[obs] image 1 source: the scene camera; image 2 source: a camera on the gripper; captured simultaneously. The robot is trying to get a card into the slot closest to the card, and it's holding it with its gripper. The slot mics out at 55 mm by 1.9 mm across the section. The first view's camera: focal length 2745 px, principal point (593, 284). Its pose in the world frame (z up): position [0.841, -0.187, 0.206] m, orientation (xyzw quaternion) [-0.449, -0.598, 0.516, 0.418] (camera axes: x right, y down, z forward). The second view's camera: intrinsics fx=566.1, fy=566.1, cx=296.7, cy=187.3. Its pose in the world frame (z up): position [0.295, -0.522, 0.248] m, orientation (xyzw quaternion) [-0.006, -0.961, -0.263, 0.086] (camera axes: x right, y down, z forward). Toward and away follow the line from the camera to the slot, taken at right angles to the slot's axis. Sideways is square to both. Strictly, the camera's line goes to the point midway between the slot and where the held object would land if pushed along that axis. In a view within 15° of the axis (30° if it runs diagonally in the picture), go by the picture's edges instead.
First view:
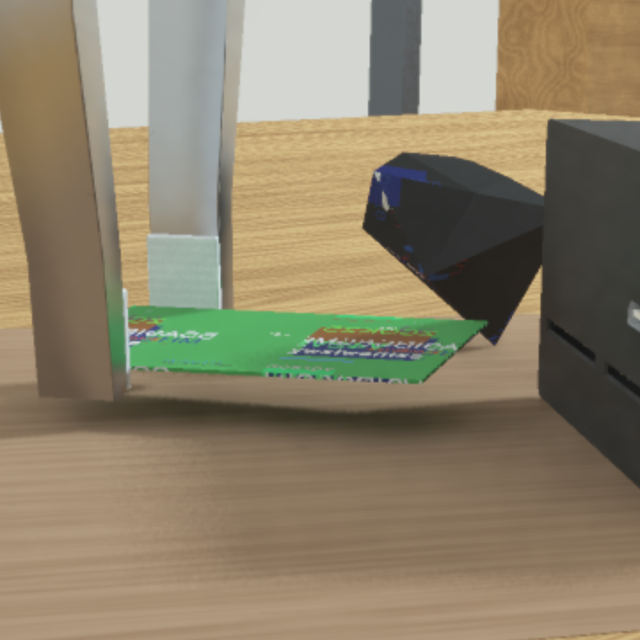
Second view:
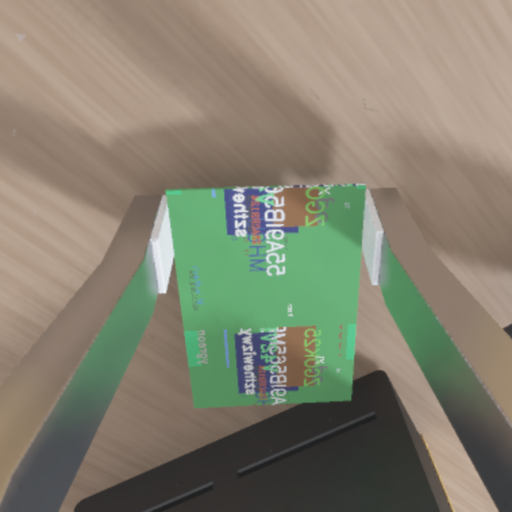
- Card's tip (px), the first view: (456, 351)
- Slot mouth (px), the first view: (569, 341)
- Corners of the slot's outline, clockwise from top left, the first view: (547, 320), (594, 355), (593, 364), (547, 328)
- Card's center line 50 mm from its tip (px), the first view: (238, 341)
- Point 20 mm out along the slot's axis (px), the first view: (479, 341)
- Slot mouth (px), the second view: (305, 445)
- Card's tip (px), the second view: (273, 403)
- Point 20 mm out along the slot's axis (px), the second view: (283, 415)
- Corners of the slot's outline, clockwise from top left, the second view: (239, 471), (372, 413), (374, 418), (239, 476)
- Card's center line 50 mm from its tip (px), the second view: (269, 290)
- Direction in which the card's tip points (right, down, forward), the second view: [0.00, 0.87, 0.49]
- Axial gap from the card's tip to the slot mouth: 25.2 mm
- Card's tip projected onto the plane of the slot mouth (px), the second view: (301, 441)
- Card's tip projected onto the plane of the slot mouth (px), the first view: (570, 352)
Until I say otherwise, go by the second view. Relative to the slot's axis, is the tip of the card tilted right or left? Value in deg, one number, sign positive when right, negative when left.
-23
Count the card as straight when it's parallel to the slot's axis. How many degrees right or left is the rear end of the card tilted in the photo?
23° right.
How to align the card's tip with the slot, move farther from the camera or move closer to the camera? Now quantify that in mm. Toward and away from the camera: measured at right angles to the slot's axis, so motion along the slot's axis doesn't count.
Closer, 2.5 mm
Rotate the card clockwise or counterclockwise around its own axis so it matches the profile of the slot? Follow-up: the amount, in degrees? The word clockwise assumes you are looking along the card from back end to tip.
Counterclockwise, 6 deg
